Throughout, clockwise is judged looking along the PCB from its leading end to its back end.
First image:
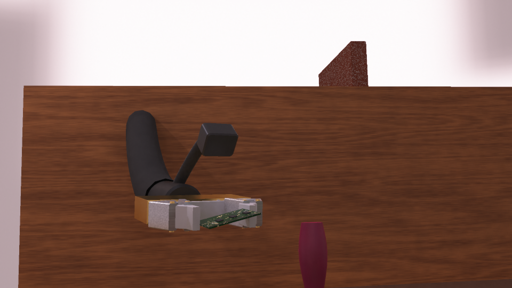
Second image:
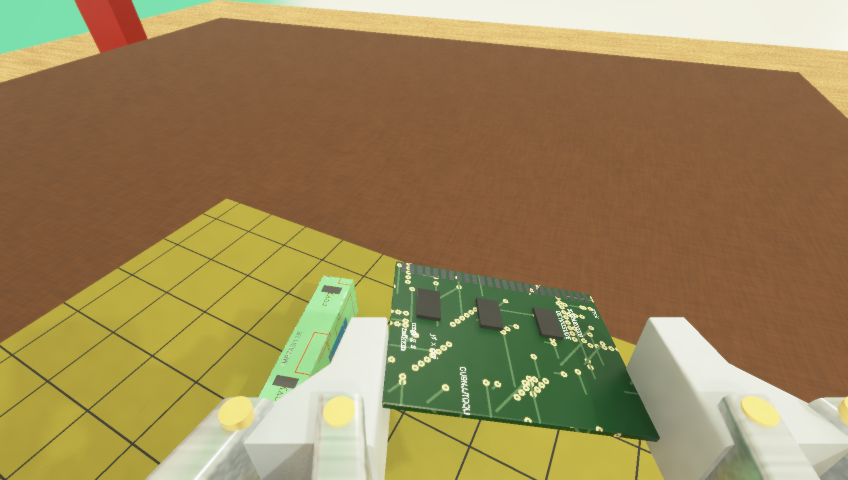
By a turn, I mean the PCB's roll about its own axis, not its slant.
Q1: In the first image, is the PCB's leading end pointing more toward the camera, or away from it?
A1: Toward
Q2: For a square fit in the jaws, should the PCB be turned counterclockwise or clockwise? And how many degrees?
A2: Clockwise, 12°
